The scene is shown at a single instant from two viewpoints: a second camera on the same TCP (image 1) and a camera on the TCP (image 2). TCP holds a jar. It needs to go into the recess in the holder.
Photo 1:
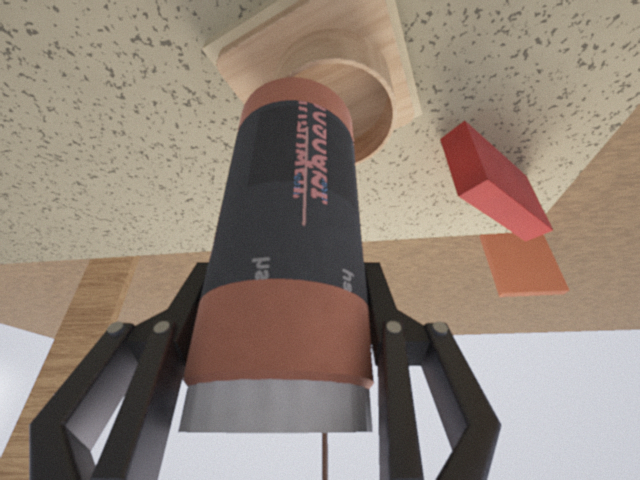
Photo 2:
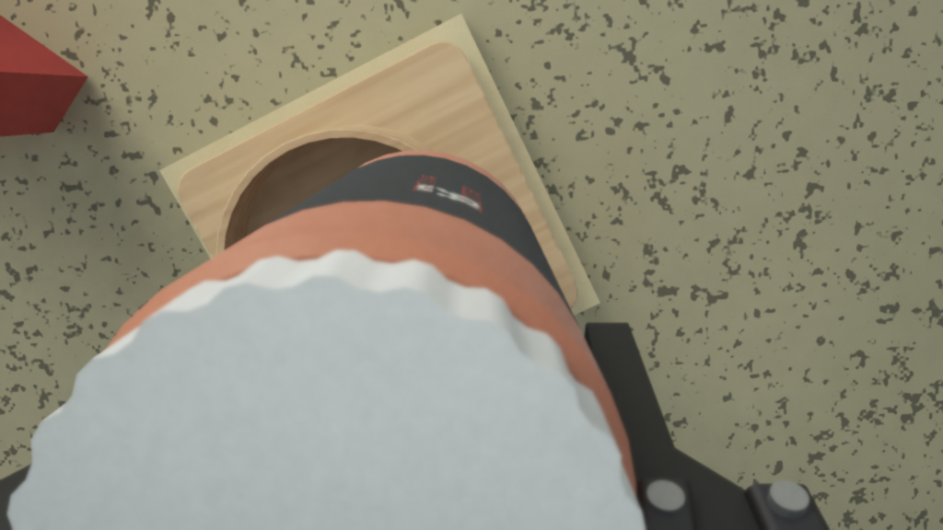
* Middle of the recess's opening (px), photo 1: (332, 124)
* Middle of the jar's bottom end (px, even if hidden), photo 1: (297, 129)
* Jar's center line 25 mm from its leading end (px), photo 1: (295, 158)
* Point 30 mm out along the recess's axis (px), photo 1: (333, 159)
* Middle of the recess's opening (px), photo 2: (348, 263)
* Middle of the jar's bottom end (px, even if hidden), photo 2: (421, 265)
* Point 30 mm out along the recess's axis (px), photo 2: (331, 287)
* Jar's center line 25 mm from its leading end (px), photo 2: (415, 286)
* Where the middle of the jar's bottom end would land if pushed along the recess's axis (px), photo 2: (422, 262)
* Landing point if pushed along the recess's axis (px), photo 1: (297, 124)
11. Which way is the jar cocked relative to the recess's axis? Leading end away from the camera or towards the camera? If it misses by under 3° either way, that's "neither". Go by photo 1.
neither
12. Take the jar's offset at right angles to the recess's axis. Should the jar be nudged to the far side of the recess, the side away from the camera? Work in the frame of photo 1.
No
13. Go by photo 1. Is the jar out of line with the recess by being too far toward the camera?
No
